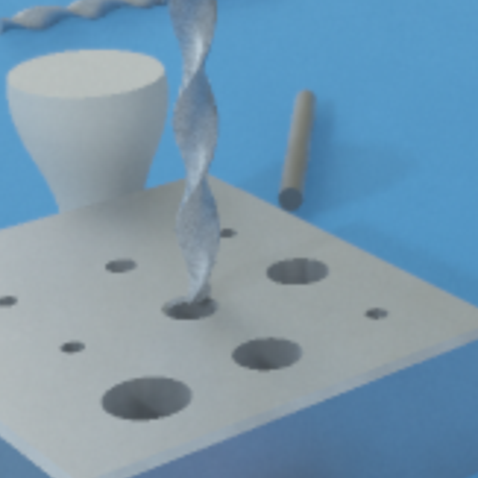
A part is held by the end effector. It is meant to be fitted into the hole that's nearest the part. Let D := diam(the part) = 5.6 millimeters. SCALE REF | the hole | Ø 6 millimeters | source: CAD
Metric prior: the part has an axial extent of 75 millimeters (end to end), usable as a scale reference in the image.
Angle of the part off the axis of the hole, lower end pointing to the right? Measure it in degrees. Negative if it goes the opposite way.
-3

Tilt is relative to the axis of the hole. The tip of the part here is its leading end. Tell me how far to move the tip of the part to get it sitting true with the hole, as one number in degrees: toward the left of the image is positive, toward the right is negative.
-3°

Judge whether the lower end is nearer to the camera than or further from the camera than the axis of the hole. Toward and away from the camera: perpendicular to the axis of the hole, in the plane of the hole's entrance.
Further

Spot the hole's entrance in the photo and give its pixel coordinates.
[190, 307]

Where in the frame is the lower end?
[199, 294]

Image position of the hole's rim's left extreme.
[166, 309]

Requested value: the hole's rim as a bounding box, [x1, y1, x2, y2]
[166, 297, 214, 318]

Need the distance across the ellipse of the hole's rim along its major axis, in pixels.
48

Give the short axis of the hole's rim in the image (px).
21

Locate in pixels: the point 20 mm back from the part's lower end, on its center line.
[195, 146]

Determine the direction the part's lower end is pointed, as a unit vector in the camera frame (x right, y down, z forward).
[-0.07, 0.87, 0.48]

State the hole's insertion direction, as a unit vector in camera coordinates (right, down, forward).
[-0.01, 0.87, 0.49]

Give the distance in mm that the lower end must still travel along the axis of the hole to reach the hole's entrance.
0.2 mm

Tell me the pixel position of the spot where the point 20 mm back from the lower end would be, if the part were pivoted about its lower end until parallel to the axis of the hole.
[186, 146]

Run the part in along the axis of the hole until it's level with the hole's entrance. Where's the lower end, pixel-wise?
[199, 296]
